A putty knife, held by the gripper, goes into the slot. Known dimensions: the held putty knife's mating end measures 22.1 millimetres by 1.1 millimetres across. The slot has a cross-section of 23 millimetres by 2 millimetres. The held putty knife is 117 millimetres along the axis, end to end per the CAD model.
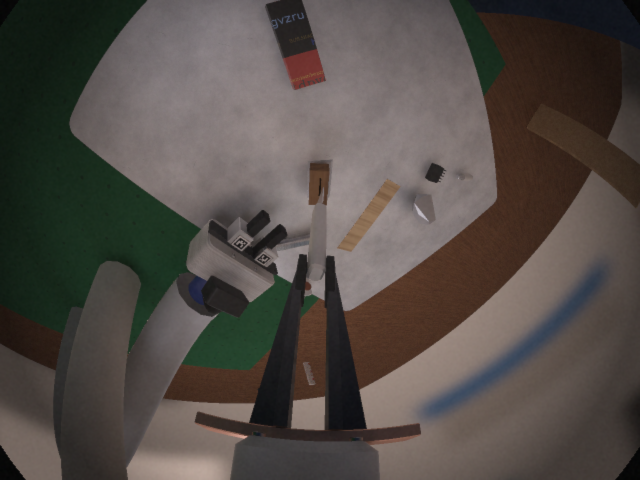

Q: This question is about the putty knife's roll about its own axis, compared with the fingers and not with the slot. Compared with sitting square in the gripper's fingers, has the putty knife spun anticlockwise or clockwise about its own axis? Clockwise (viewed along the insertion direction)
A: clockwise
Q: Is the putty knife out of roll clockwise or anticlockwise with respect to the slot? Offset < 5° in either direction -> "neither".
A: clockwise
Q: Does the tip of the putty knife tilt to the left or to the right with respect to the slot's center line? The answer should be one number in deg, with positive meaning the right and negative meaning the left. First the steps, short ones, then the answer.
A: Tip at (320, 195)
50 mm back along its center line: (318, 220)
If it were straight, that would be at (320, 224)
The difference has a component of 2.0 px to the left
At about 1.13 px/mm, that's 2.0 / 1.13 = 1.8 mm
Its tail end leans asin(1.8 / 50) = 2° that way, so its tip points to the right
Final answer: 2
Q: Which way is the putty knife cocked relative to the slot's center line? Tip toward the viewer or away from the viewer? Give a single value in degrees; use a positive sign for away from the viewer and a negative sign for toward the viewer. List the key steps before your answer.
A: If it were straight, the putty knife would be seen about 31° from end-on
It's seen about 26° from end-on
Its tail end leans 31 - 26 = 5° toward the viewer, so its tip points away from the viewer
Final answer: 5
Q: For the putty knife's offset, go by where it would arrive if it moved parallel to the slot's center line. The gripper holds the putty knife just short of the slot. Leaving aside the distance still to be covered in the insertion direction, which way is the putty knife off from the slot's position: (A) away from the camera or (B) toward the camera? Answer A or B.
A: B
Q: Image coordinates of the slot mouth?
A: (320, 187)
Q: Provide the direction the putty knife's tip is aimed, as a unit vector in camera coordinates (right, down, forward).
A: [0.02, -0.58, 0.82]
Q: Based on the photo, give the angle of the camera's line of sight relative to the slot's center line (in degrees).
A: 29°
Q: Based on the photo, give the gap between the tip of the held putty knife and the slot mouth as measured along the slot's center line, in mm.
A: 24.9 mm
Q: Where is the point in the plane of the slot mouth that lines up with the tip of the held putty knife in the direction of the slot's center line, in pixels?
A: (319, 184)
